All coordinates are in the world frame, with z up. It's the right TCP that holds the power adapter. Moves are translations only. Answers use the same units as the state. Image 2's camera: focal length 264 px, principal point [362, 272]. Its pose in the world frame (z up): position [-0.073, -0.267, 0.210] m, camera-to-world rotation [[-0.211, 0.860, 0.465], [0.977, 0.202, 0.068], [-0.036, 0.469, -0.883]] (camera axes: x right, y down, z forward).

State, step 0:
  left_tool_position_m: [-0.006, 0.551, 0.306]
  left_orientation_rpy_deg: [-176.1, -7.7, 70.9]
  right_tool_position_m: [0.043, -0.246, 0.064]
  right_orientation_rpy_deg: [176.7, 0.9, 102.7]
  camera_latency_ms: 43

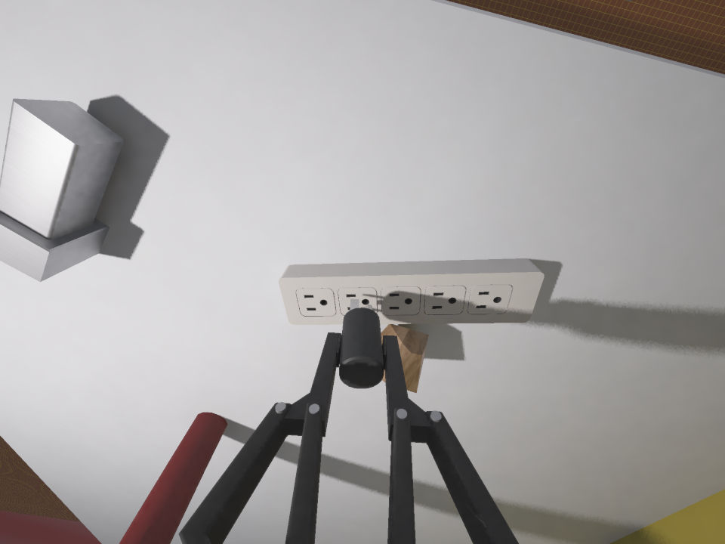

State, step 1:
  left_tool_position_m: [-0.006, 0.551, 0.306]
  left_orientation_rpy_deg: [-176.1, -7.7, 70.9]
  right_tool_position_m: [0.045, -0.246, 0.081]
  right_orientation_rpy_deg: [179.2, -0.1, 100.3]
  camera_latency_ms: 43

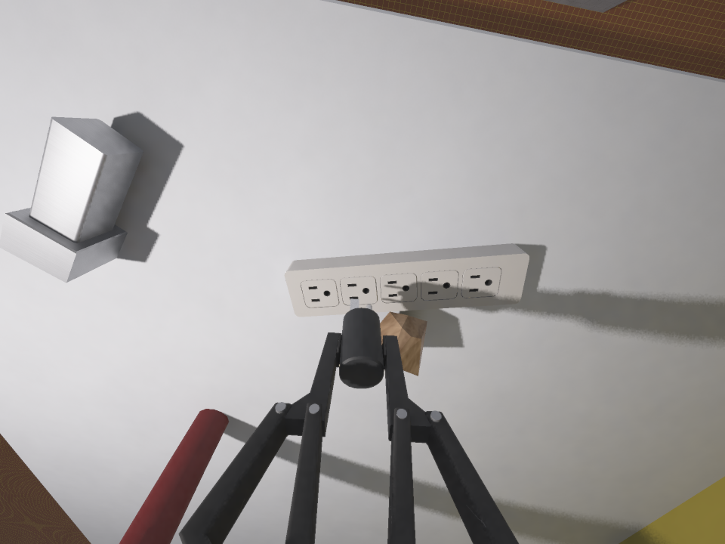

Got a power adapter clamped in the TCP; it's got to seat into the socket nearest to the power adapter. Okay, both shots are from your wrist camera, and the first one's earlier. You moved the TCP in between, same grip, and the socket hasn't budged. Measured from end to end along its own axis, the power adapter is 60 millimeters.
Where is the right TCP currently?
[0.045, -0.246, 0.081]
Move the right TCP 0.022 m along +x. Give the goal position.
[0.067, -0.246, 0.081]
